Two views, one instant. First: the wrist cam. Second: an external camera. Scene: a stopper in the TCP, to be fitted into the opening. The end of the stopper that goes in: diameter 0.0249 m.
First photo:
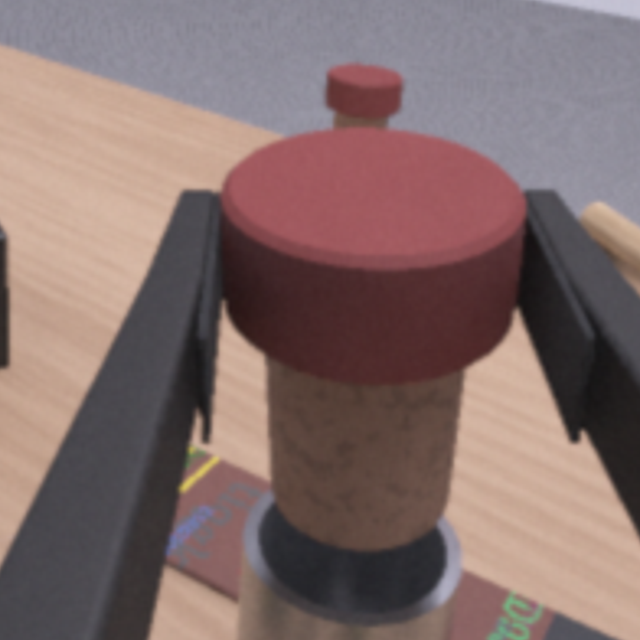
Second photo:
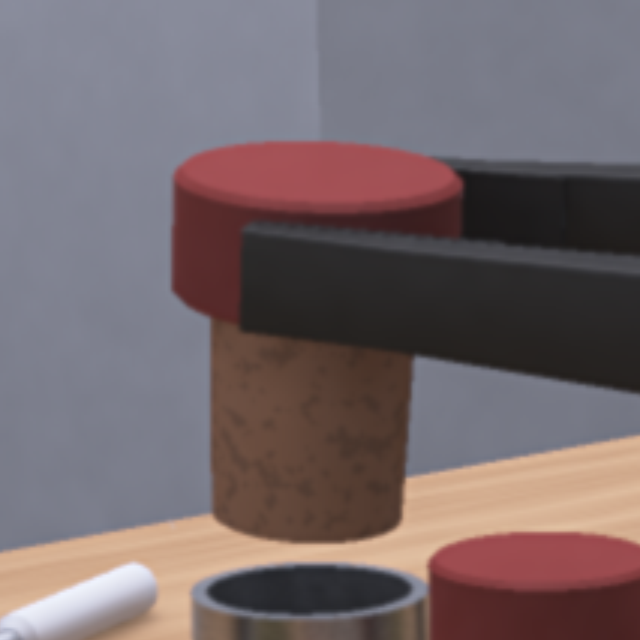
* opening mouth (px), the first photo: (352, 540)
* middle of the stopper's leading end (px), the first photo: (359, 481)
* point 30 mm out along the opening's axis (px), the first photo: (374, 344)
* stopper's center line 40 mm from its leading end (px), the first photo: (370, 211)
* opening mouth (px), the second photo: (308, 589)
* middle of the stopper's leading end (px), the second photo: (306, 514)
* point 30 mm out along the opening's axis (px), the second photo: (301, 351)
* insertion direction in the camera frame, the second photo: [0.04, 0.99, 0.14]
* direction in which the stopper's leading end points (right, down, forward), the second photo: [-0.01, 0.97, 0.23]
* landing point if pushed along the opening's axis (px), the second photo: (308, 589)
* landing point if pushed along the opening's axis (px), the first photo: (352, 540)
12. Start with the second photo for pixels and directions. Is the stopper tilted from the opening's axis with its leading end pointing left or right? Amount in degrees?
left, 3.3°
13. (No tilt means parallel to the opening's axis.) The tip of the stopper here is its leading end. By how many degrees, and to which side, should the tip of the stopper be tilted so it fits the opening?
3.3° to the right
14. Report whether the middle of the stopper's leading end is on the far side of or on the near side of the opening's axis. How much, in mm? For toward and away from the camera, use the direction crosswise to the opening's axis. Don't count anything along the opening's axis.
0.0 mm
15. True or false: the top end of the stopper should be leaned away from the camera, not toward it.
True
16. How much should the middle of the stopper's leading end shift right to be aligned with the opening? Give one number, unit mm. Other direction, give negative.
0.0
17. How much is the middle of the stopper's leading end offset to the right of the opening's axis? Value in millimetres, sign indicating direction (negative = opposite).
0.0
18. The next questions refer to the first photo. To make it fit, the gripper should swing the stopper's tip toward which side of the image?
Left
